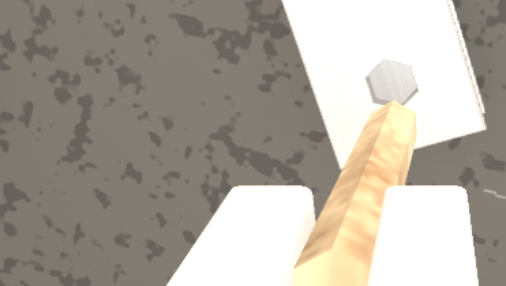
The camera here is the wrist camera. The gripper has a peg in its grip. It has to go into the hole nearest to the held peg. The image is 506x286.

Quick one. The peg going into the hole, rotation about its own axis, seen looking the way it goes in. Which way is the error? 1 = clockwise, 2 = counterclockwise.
1
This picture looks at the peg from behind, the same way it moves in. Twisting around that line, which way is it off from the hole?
Clockwise.
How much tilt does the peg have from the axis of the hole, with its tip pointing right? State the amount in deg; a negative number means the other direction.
1
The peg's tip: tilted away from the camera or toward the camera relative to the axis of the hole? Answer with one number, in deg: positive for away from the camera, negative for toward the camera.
1
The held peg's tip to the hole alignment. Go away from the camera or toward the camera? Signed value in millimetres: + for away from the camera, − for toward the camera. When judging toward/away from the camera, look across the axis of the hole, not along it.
-1.7
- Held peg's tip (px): [393, 125]
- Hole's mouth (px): [391, 84]
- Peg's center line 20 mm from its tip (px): [374, 179]
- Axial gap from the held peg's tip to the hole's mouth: 13.6 mm
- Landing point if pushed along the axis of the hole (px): [402, 97]
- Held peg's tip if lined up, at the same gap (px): [381, 110]
